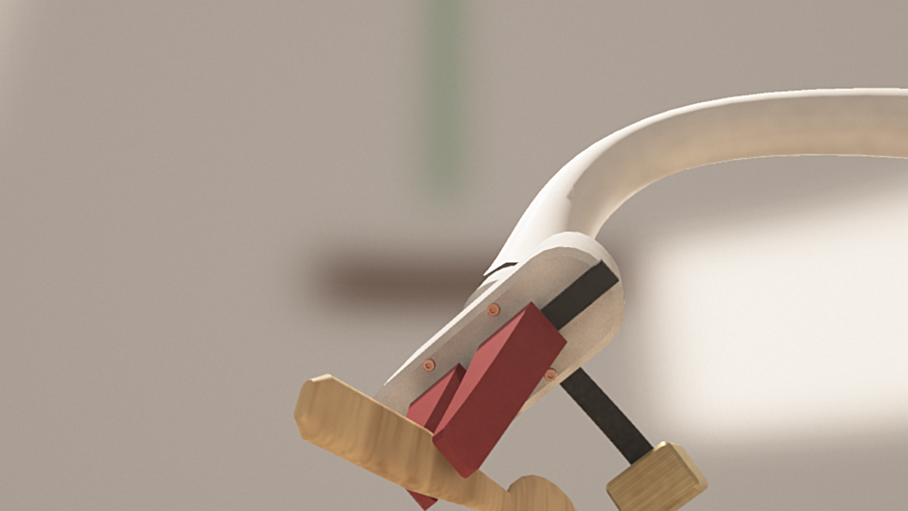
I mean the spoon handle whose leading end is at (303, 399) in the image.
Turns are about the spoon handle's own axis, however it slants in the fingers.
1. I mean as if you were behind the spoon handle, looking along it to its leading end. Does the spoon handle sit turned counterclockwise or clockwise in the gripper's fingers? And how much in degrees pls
30° counterclockwise
